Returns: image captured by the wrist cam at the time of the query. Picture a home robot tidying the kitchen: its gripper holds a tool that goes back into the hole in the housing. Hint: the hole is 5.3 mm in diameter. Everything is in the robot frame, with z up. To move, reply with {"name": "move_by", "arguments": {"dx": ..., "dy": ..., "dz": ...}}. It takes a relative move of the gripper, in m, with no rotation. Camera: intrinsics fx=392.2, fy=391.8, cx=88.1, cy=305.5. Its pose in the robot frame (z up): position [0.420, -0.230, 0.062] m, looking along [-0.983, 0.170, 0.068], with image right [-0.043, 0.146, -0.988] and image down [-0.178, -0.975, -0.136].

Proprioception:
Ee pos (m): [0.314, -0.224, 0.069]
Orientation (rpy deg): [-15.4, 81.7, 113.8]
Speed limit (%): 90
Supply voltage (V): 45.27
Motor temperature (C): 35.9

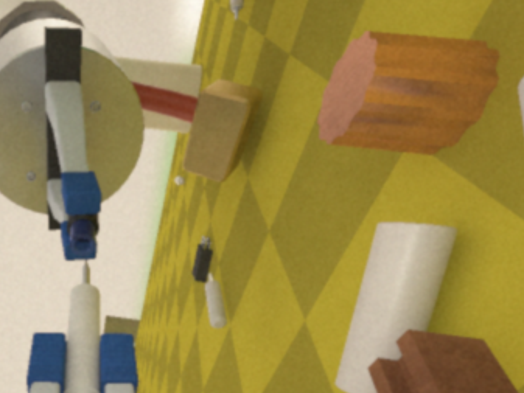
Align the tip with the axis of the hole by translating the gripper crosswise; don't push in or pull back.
{"name": "move_by", "arguments": {"dx": 0.000, "dy": 0.000, "dz": 0.001}}
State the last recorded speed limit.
90%
